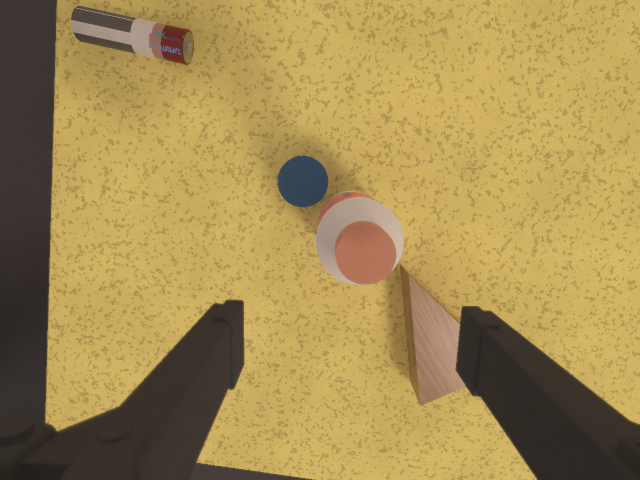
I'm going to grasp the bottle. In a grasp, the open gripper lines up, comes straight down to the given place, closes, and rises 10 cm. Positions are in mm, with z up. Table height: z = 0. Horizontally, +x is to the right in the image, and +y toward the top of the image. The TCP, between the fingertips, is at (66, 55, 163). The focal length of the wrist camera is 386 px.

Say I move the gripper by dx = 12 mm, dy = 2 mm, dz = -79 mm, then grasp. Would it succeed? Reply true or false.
true
